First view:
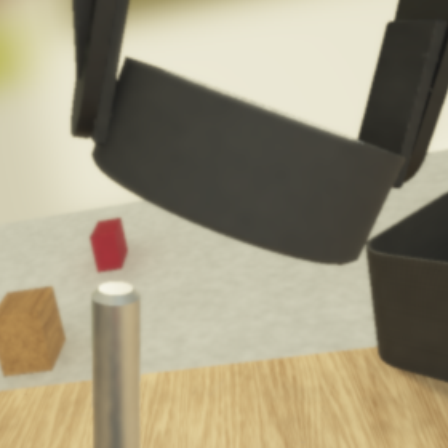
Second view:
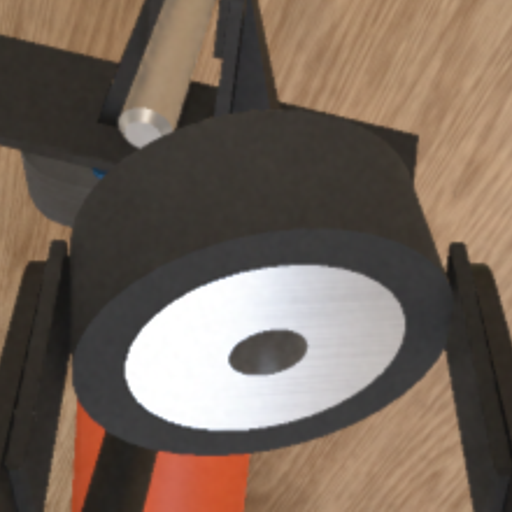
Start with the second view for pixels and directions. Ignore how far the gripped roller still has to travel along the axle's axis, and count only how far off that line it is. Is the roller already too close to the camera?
Yes
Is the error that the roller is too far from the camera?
No
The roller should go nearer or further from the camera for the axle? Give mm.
Further, 4.2 mm.
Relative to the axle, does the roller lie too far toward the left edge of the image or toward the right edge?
It lies too far toward the right edge.
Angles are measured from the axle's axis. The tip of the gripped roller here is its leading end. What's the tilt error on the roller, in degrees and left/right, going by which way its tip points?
19.6° left
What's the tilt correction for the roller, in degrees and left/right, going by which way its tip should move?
19.6° right
